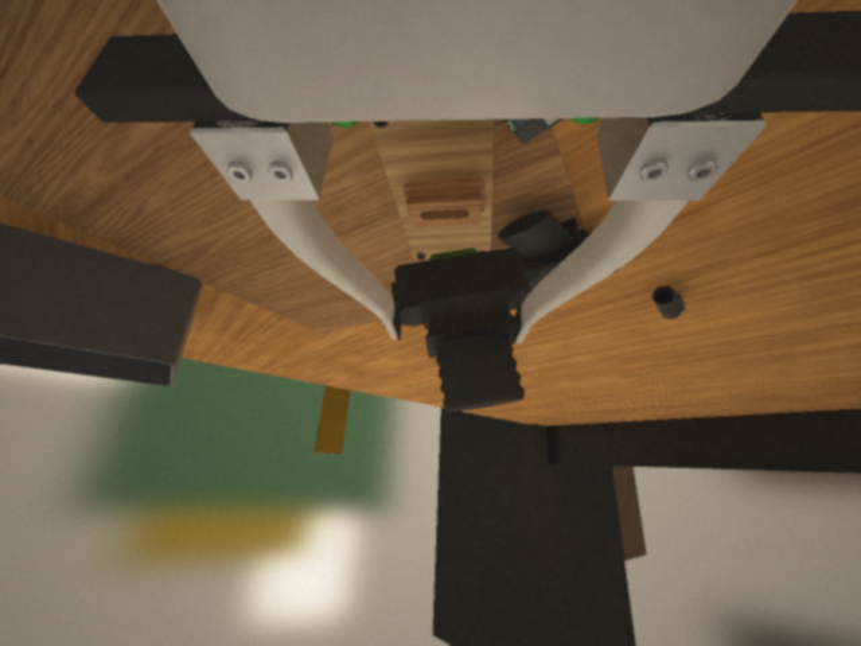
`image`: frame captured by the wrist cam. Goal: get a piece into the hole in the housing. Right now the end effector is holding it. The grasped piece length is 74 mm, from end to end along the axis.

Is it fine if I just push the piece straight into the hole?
Not yet. Swing the piece's back end 11° left and 3° away from the camera, pivoting on its tip. Turn it 5° counterclockwise, as seen from its back end. Move the piece 4.9 mm left and 0.6 mm away from the camera. Then push it straight in.
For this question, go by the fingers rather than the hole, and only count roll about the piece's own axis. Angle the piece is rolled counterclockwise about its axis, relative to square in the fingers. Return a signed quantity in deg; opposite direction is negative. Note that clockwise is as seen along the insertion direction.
0
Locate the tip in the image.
[453, 254]
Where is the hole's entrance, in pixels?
[444, 214]
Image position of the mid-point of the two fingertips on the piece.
[456, 331]
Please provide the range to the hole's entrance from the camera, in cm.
19.1 cm
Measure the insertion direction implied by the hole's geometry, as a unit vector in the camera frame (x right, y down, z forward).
[0.05, -0.93, 0.37]
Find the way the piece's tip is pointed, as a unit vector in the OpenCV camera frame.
[-0.15, -0.89, 0.43]
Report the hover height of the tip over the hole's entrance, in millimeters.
23.8 mm
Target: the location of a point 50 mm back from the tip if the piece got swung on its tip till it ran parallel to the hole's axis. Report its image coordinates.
[450, 352]
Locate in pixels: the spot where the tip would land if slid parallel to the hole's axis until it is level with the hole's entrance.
[454, 214]
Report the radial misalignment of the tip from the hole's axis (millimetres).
4.9 mm
